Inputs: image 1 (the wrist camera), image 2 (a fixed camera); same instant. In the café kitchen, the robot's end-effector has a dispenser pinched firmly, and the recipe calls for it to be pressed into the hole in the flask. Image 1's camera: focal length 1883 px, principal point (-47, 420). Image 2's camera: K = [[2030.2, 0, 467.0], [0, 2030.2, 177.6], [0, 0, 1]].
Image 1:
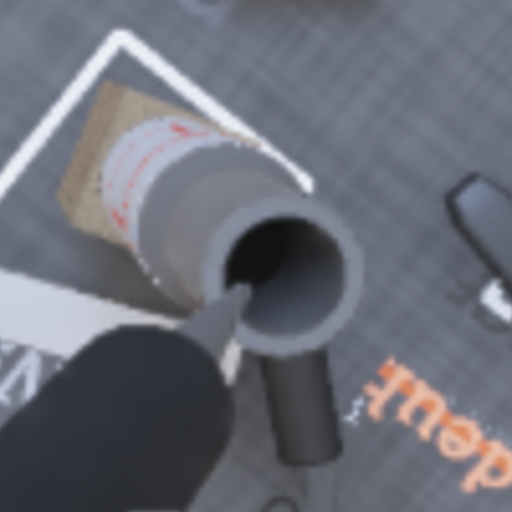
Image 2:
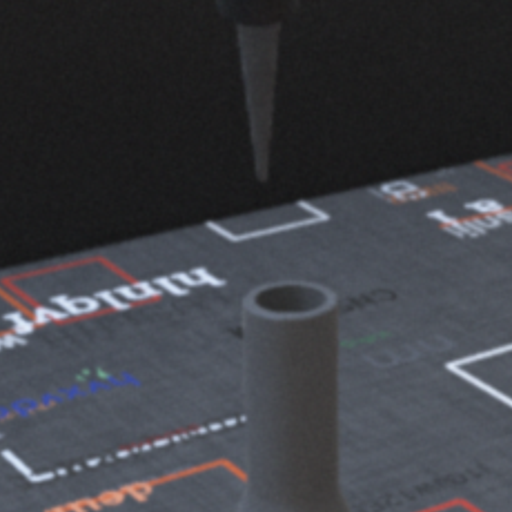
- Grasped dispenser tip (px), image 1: (242, 290)
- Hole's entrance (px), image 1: (284, 277)
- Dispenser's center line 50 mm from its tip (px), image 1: (116, 445)
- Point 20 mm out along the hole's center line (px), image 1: (314, 301)
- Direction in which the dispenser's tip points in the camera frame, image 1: [0.33, -0.30, 0.89]
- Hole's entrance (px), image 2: (290, 298)
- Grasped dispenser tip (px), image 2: (262, 178)
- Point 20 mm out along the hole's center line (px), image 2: (289, 204)
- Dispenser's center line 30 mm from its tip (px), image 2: (258, 50)
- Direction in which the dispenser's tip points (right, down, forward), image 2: [-0.04, 0.77, 0.63]
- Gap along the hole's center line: 28 mm
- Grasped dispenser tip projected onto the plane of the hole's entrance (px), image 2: (264, 314)
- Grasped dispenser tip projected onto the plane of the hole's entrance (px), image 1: (209, 257)

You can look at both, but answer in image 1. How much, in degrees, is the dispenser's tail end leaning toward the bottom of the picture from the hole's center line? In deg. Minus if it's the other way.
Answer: 7

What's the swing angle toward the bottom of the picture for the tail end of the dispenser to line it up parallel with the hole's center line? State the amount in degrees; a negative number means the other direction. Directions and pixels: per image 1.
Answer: -7

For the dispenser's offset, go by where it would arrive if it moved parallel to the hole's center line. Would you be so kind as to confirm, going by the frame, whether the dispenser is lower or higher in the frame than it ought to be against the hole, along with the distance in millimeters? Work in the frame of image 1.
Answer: Higher, 2 mm

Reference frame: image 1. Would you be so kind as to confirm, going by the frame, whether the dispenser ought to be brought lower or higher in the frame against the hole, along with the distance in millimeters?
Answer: Lower, 2 mm
